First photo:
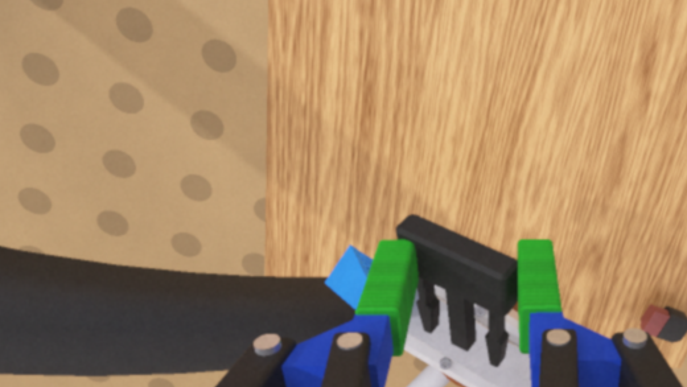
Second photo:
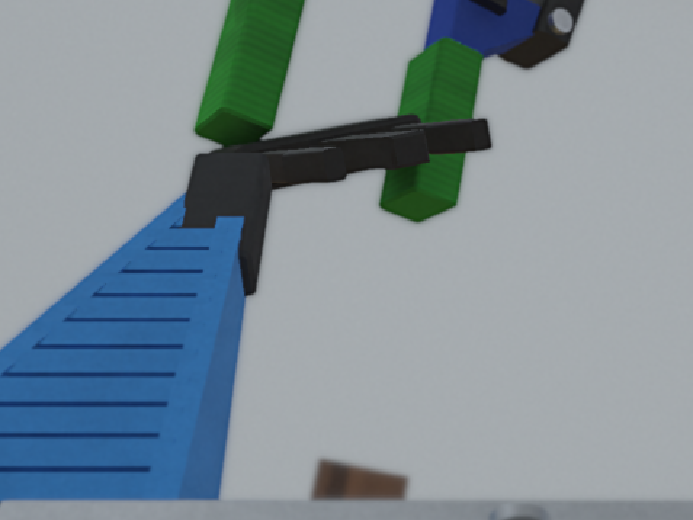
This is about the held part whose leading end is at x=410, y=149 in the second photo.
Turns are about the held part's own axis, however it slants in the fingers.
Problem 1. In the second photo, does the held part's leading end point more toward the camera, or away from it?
toward
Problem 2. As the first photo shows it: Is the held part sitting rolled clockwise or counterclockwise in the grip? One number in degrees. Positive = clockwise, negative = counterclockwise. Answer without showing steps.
32
